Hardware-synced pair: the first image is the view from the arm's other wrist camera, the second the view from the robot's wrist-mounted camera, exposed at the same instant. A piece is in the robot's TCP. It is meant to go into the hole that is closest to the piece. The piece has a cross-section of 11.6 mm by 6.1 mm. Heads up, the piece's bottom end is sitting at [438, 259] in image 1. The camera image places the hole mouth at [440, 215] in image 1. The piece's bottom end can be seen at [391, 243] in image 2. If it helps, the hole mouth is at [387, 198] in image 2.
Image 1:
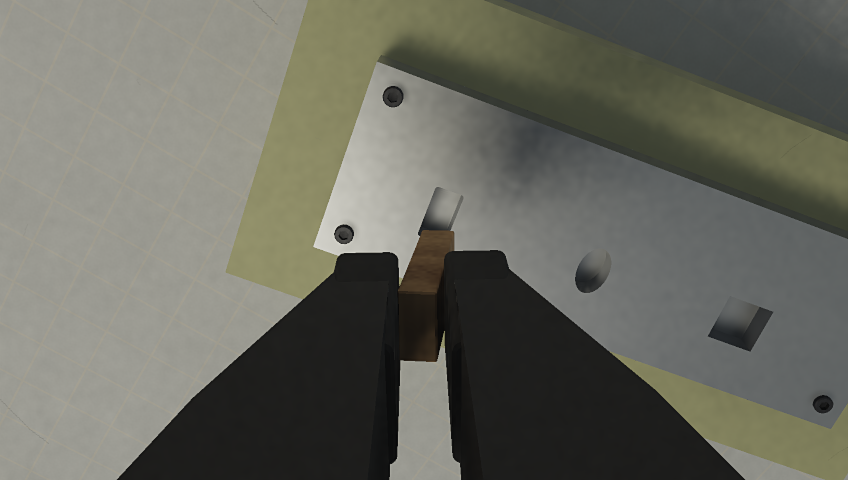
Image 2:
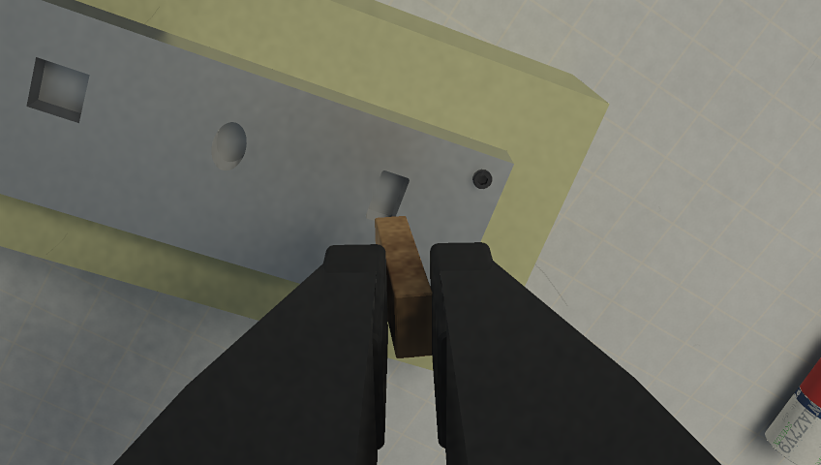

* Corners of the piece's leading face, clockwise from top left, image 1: [421, 229], [454, 230], [454, 288], [422, 287]
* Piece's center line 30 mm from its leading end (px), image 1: [418, 325]
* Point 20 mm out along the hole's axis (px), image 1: [438, 248]
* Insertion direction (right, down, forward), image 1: [0.03, -0.35, 0.94]
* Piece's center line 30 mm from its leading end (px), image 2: [413, 324]
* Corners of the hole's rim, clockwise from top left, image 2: [382, 169], [410, 178], [391, 226], [364, 217]
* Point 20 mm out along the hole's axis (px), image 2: [390, 232]
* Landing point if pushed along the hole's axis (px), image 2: [387, 198]
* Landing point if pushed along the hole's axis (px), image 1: [440, 215]
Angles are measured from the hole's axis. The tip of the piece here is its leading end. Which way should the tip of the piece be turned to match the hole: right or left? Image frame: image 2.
Right
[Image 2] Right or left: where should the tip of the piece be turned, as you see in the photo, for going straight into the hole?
right
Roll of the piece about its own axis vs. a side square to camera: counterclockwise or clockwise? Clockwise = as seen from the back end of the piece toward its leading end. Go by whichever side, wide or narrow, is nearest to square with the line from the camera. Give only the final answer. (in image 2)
Clockwise
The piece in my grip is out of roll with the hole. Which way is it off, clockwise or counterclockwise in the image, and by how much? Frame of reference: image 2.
Counterclockwise, by 21.1°.
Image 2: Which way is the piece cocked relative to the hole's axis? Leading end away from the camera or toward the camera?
Toward
